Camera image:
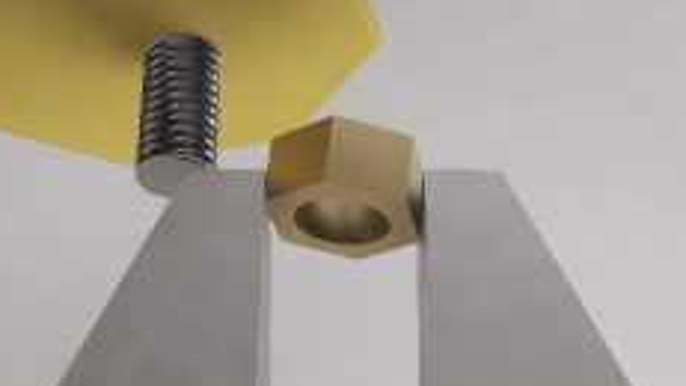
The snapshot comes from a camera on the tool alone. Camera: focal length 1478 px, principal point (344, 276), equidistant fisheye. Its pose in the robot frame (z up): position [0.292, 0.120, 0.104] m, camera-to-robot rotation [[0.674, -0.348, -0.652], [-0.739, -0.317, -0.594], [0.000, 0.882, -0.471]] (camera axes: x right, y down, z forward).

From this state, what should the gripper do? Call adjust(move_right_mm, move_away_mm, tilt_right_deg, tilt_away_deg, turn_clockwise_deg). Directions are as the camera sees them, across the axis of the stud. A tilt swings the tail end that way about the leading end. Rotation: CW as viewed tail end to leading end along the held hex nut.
adjust(-16.2, 8.2, 6, -3, 0)
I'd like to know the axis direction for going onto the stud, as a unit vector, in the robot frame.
[0.00, 0.00, -1.00]
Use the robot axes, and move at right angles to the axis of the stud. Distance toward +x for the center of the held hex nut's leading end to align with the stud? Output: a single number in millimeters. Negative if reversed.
-16.5
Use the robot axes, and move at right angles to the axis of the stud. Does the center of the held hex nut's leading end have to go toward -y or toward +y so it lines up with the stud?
+y
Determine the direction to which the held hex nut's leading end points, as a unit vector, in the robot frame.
[0.11, -0.05, -0.99]
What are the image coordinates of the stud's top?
(174, 179)
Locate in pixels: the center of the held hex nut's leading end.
(350, 155)
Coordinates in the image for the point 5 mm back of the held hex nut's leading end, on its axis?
(344, 204)
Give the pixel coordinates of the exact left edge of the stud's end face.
(134, 178)
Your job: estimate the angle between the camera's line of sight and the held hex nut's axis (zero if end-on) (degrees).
60°
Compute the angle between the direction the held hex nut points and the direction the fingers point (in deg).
7°
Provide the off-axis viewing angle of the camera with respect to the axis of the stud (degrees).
58°
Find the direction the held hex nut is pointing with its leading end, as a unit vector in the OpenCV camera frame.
[0.11, -0.90, 0.42]
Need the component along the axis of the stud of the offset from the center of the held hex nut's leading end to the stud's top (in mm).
1.9 mm
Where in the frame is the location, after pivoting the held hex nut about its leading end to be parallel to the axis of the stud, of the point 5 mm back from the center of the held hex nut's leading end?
(350, 203)
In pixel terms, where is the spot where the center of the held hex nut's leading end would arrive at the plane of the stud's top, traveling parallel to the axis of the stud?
(350, 137)
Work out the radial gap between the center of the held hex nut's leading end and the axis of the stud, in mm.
18.1 mm
